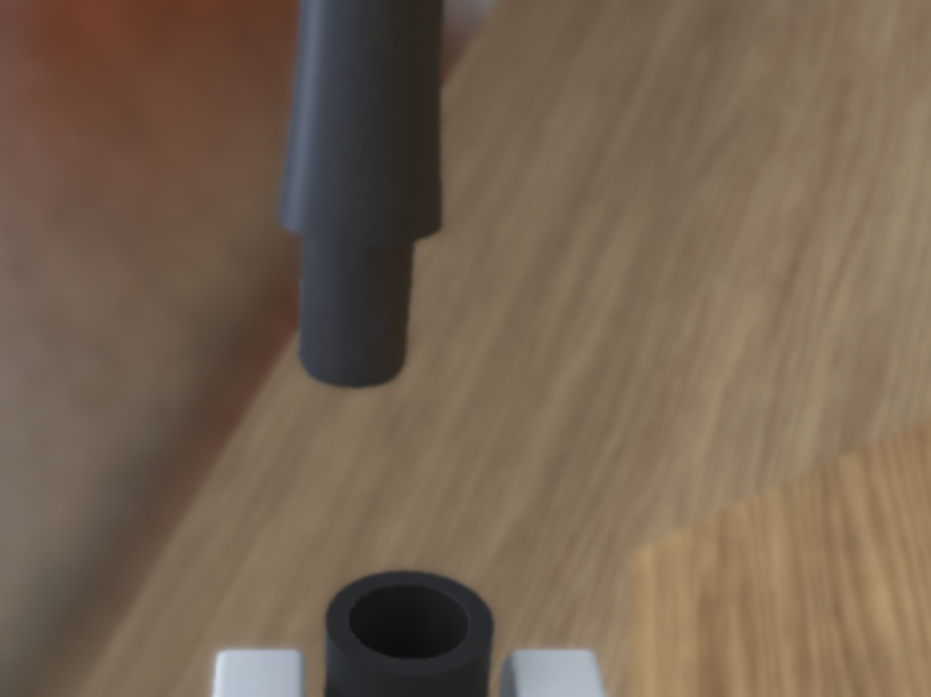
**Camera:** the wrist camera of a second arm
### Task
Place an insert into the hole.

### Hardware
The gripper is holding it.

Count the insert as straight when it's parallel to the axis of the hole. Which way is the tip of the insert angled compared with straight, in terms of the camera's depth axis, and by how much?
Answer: Toward the camera, 4°
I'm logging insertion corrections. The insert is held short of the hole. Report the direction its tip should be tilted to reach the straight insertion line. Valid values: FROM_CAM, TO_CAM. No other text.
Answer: FROM_CAM
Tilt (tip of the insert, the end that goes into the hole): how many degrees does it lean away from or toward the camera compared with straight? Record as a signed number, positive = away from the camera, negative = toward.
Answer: -4°
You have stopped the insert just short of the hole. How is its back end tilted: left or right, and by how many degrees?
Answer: Right, 2°
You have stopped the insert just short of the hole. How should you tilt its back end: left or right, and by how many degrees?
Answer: Left, 2°
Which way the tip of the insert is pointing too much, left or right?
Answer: It points too much to the left.
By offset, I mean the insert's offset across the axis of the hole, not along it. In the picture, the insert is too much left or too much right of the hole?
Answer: Too much left
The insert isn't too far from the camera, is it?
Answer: Yes, it is.
